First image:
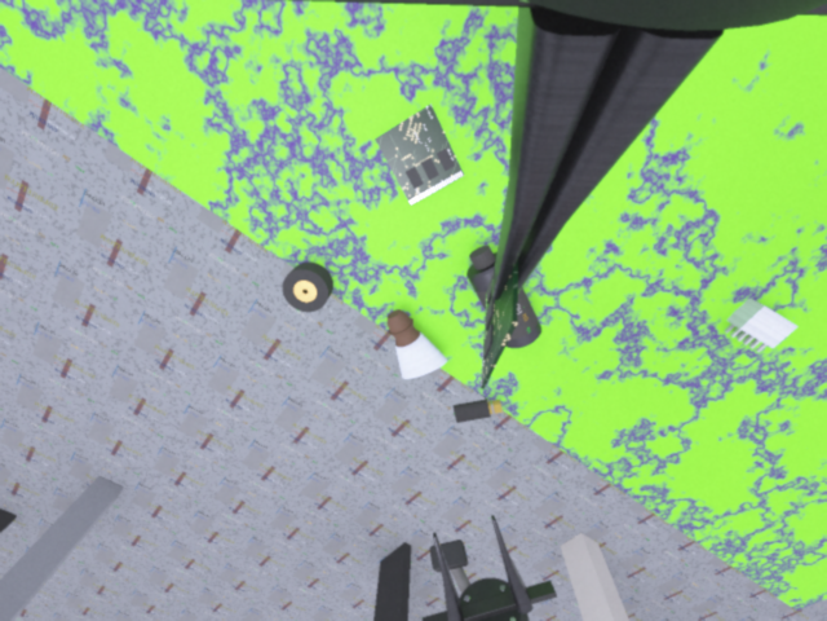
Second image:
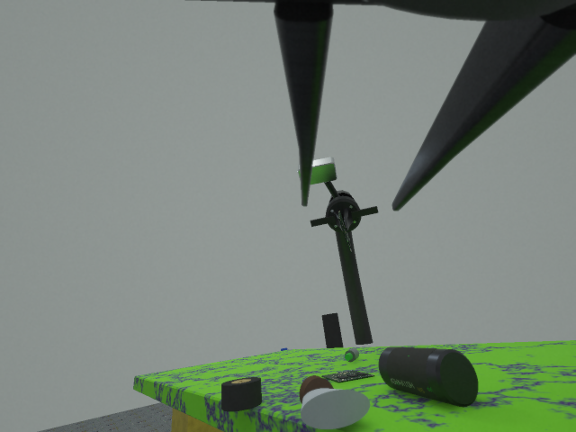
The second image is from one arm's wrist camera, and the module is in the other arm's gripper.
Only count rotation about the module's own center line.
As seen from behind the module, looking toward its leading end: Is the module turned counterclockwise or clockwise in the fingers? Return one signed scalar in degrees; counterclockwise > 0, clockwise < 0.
-6

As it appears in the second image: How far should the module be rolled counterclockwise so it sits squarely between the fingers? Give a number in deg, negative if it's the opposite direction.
-6
